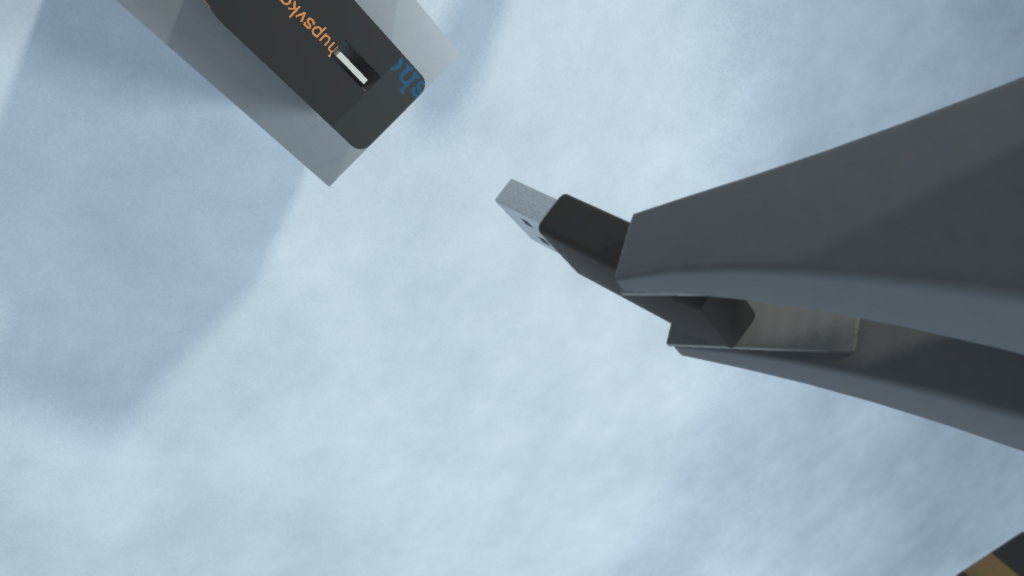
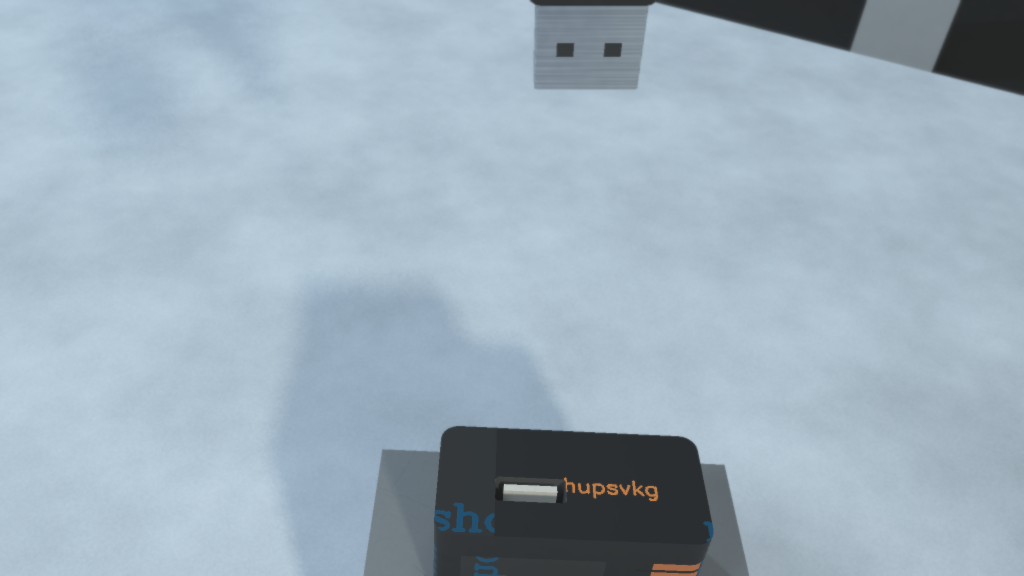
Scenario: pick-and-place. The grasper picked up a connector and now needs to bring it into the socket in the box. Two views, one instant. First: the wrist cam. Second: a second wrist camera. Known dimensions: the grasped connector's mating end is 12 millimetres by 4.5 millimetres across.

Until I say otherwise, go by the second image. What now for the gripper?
Tilt the connector's tail end 2.2° right and 11.5° farther from the camera, pivoting on its tip. Move the connector 1.2 mm farther from the camera. Then guide it straight in.
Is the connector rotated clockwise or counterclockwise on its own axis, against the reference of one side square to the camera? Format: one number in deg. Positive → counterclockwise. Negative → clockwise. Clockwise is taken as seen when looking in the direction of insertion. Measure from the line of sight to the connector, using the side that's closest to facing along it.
+5.8
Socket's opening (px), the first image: [356, 66]
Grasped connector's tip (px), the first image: [521, 209]
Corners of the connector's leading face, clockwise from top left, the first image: [510, 177], [547, 218], [531, 239], [493, 199]
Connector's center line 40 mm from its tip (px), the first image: [713, 304]
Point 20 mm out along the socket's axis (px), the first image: [386, 94]
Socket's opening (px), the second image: [530, 489]
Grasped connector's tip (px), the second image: [584, 78]
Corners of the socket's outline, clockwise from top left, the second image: [495, 476], [565, 479], [567, 503], [495, 500]
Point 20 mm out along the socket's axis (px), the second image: [540, 415]
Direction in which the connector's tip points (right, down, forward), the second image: [0.00, 0.62, 0.78]
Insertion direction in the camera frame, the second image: [-0.06, 0.76, 0.65]
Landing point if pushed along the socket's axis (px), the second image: [531, 495]
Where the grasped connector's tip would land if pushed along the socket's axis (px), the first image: [359, 62]
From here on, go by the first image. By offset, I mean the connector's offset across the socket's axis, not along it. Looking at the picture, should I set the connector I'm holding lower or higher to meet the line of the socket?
lower
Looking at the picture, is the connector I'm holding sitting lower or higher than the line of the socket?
higher
